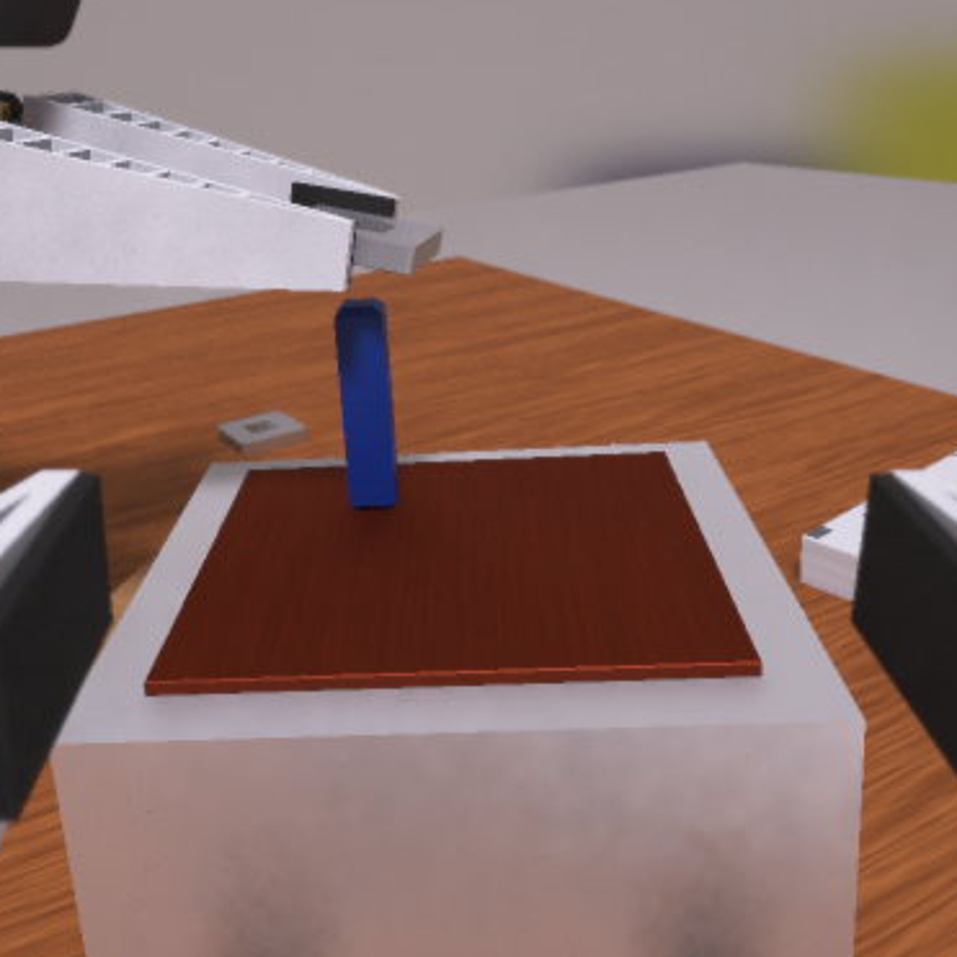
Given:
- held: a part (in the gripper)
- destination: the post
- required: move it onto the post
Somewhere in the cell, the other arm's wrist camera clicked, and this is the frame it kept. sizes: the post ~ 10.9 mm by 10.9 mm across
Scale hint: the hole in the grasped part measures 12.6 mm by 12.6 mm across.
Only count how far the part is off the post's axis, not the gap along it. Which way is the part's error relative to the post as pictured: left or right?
Right

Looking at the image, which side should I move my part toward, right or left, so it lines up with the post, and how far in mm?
Left, 0.9 mm

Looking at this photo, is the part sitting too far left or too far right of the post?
It's sitting too far right.

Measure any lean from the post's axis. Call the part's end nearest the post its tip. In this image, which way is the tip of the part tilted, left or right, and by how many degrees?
Left, 12 degrees

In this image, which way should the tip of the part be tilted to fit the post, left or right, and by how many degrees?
Right, 12 degrees
